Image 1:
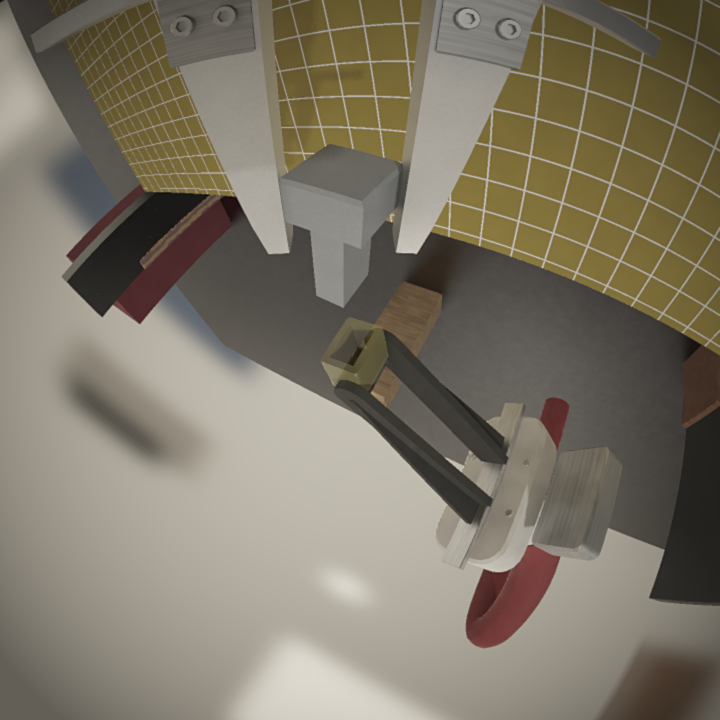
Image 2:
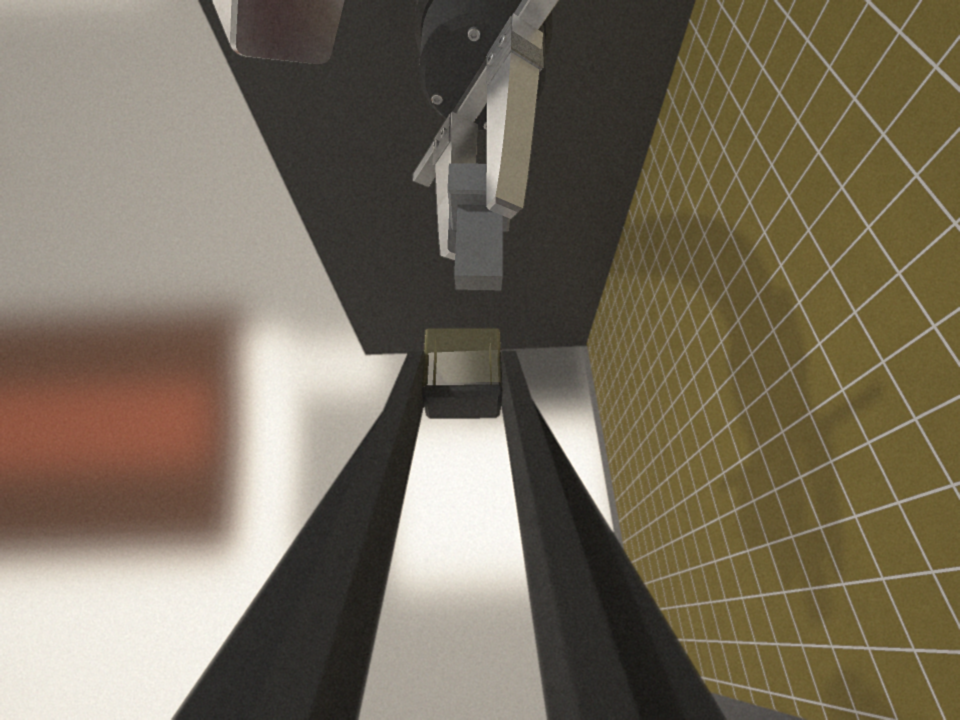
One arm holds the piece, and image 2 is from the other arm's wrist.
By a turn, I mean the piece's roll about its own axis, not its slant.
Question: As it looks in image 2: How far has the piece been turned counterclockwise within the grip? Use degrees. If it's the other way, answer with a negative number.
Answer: +30.4

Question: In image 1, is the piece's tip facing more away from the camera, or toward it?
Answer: Away
